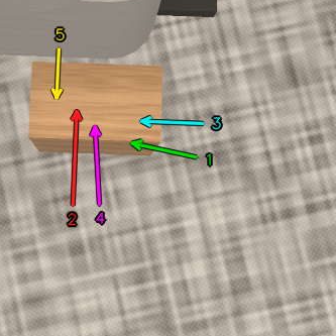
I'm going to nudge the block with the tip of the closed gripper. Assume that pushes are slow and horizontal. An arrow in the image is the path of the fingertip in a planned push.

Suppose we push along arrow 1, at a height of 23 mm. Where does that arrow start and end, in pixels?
From (195, 157) to (132, 143)

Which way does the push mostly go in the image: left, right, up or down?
left

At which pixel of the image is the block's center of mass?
(96, 112)

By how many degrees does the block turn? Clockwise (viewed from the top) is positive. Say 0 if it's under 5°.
17
